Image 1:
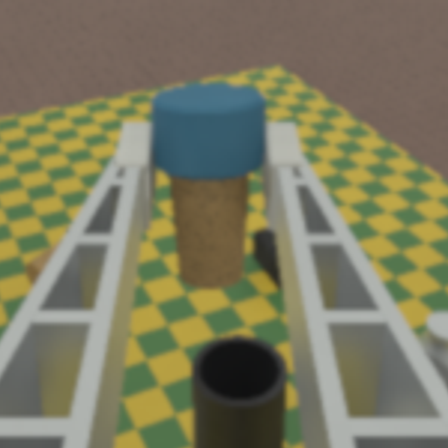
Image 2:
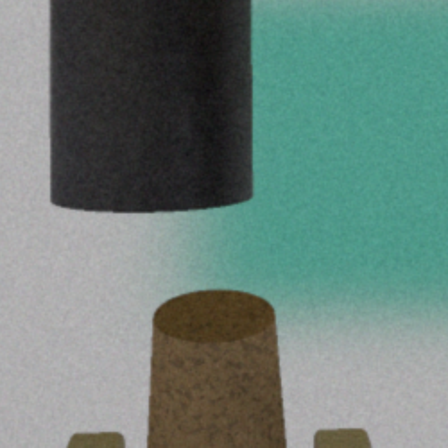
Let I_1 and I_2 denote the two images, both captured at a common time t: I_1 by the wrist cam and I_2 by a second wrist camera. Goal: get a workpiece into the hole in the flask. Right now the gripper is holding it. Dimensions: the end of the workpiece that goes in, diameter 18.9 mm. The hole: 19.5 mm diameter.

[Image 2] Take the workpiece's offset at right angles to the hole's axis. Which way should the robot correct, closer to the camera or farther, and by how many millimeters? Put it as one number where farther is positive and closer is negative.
-14 mm
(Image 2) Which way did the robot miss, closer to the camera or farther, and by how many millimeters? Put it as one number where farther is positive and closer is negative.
+14 mm
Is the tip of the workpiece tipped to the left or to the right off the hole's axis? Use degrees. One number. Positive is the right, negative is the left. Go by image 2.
-1
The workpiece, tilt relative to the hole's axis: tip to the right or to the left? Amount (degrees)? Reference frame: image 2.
left, 1°
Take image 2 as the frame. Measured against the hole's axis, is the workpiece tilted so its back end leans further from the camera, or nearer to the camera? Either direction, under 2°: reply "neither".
further
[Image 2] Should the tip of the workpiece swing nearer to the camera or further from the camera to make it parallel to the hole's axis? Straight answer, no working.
further
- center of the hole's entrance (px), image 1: (239, 368)
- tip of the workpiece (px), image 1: (211, 274)
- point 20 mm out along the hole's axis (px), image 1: (240, 302)
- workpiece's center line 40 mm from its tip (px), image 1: (208, 117)
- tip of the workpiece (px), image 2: (214, 314)
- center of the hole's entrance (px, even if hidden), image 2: (152, 197)
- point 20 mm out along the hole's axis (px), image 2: (153, 372)
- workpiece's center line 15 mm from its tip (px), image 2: (216, 422)
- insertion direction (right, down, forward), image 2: [-0.01, -1.00, 0.03]
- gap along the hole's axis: 1.7 cm
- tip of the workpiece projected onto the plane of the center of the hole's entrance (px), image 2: (213, 180)
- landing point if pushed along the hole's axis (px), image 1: (211, 327)
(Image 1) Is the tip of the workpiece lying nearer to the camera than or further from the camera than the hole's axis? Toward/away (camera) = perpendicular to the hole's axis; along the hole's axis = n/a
further
